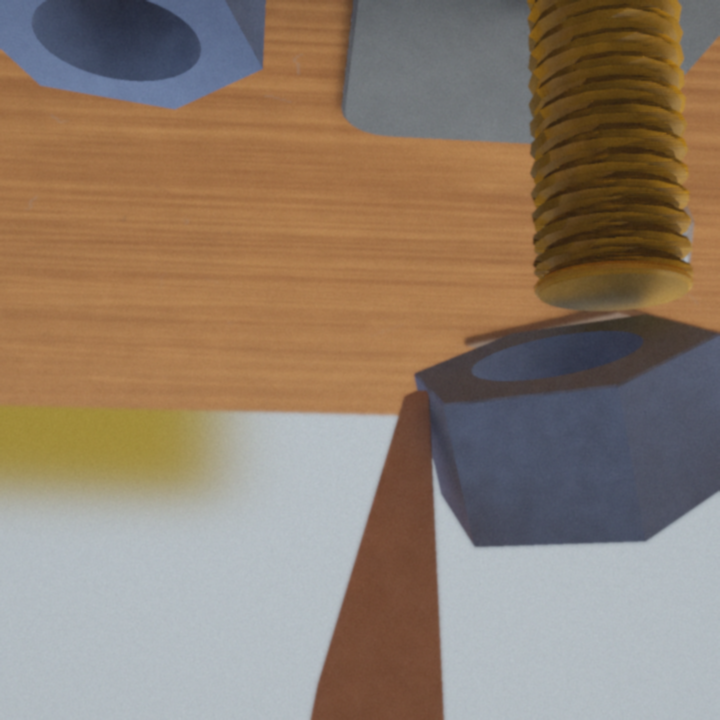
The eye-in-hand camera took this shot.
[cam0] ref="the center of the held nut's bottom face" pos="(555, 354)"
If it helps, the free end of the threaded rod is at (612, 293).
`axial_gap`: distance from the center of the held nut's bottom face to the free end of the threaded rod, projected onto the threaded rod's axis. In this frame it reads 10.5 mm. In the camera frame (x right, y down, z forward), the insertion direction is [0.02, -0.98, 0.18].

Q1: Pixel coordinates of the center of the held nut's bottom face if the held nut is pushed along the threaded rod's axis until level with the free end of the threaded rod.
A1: (553, 284)
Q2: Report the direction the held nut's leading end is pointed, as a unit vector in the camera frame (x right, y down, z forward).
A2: [-0.23, -0.95, -0.19]
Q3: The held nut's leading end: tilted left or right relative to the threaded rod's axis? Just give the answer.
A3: Left
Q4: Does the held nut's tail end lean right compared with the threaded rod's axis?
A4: Yes
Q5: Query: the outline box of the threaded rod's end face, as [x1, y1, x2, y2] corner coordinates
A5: [539, 273, 688, 311]
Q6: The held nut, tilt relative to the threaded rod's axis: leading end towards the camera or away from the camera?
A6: Towards
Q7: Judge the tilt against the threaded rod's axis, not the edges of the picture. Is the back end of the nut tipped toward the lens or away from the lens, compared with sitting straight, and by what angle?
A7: Away from the lens, 24.7°
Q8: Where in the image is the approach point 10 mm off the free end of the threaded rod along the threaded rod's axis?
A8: (614, 358)
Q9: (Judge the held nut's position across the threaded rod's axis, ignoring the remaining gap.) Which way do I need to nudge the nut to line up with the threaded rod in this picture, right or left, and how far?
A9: Right, 8.4 mm
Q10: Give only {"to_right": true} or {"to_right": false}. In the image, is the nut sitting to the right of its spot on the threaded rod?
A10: {"to_right": false}
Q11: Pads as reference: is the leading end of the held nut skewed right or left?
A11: Left
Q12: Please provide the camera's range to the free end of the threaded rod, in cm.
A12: 13.5 cm
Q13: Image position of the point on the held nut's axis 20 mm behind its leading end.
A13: (579, 483)
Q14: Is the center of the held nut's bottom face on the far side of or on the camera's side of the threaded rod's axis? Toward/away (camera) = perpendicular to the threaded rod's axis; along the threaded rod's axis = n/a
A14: Camera's side
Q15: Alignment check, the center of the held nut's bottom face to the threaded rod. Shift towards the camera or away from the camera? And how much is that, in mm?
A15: Away, 7.0 mm
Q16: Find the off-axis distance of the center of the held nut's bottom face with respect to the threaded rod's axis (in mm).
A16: 10.9 mm
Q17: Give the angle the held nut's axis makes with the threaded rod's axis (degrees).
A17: 26.0°
